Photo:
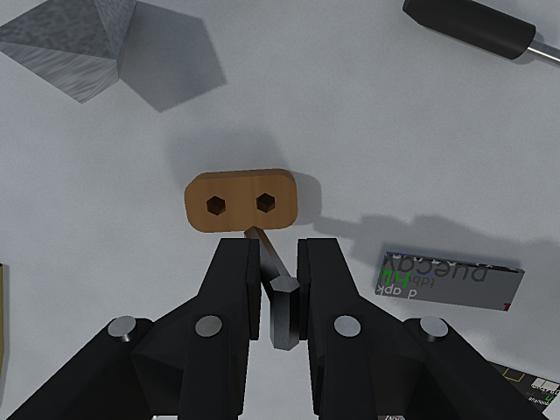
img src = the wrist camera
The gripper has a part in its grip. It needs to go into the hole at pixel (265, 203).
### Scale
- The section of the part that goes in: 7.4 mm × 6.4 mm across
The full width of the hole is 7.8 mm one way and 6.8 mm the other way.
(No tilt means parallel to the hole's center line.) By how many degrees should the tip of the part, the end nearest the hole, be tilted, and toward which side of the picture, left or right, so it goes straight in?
16° to the right
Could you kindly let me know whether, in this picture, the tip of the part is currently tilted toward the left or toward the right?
The tip is tilted toward the left.
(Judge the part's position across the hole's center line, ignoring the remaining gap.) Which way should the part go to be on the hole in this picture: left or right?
right
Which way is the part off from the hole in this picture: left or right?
left
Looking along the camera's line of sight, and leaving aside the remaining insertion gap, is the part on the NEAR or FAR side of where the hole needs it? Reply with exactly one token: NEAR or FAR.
FAR
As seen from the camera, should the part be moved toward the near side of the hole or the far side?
near
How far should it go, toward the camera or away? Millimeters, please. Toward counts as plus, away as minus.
+7.0 mm
